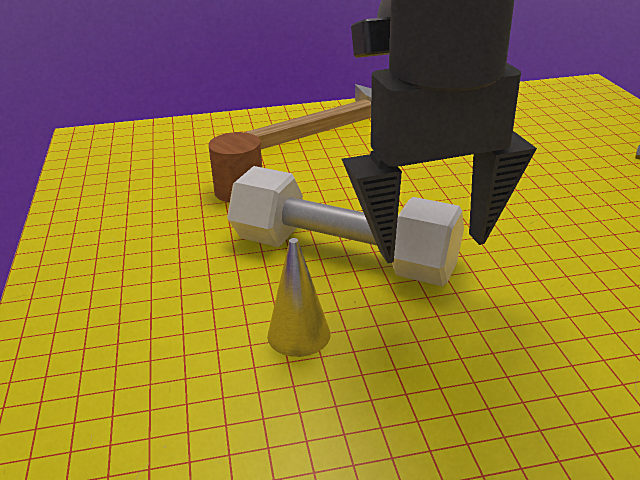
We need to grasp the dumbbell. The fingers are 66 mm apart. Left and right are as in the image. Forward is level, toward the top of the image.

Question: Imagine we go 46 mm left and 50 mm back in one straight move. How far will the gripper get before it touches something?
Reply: All the way
